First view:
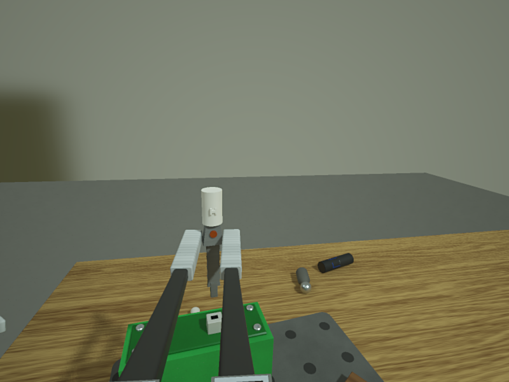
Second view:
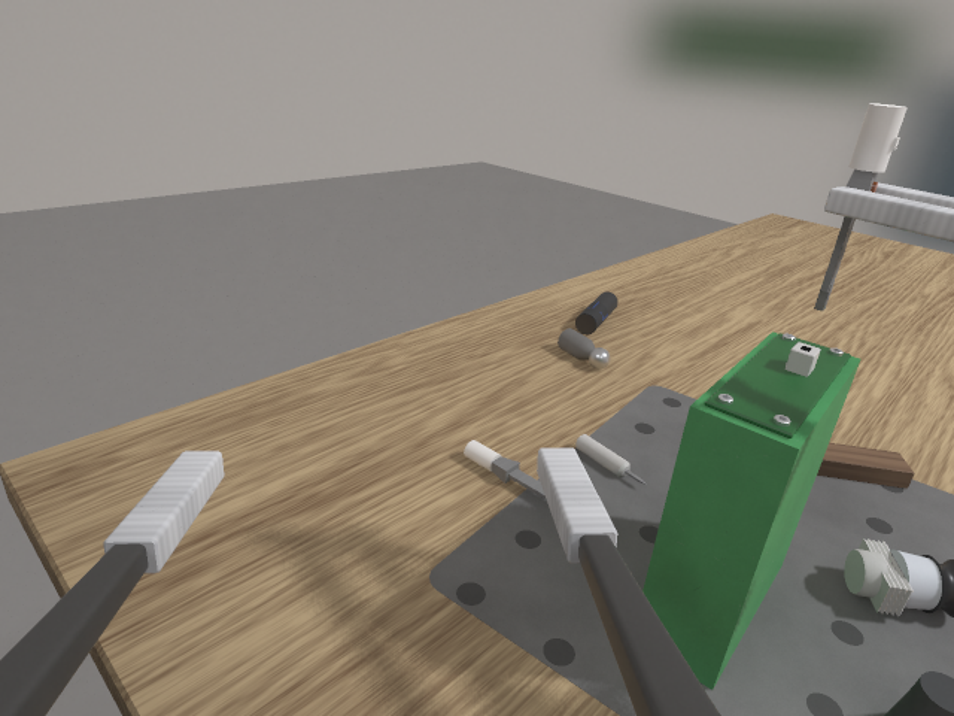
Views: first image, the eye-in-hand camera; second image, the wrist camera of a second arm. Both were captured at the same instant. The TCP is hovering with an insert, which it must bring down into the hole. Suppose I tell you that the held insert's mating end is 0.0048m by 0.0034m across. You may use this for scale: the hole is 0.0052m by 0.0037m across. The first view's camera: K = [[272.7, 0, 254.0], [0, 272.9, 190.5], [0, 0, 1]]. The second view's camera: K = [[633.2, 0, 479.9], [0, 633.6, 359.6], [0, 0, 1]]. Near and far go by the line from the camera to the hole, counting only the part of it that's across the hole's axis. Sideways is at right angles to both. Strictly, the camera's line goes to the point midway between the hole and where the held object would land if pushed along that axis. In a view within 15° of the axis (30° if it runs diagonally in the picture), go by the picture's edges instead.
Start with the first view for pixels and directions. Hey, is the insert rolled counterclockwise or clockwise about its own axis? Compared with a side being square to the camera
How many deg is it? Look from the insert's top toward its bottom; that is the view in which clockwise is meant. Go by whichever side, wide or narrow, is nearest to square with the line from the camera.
Unclear from this view: somewhere between 17.0° clockwise and 30.0° counterclockwise. A closer look or another angle would help.
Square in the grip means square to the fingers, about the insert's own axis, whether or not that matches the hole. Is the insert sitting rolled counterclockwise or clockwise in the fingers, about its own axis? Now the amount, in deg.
Hard to tell from this view: somewhere between 16.0° clockwise and 18.0° counterclockwise. I'd look again from closer, or from another side.
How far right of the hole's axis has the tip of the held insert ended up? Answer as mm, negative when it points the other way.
0.0
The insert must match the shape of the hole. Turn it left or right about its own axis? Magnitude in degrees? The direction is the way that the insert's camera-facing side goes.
Hard to tell from this view: probably between 9.0° left and 25.0° right. I'd look again from closer, or from another side.
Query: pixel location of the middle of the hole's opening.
(214, 317)
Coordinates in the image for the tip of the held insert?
(214, 295)
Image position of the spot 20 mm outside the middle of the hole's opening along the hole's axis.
(213, 292)
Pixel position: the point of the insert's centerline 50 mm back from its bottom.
(212, 228)
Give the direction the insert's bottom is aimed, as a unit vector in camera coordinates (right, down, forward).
[-0.02, 0.96, 0.29]
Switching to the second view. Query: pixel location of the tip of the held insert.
(819, 308)
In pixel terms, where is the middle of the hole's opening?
(806, 348)
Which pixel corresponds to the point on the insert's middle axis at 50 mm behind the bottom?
(862, 180)
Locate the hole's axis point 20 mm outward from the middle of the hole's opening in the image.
(821, 303)
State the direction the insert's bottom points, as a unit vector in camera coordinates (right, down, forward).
[-0.07, 0.89, 0.45]
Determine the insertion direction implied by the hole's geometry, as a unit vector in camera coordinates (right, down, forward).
[-0.07, 0.89, 0.45]
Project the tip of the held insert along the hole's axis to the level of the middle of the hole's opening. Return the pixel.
(806, 348)
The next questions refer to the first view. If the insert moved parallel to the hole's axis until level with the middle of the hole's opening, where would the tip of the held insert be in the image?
(214, 317)
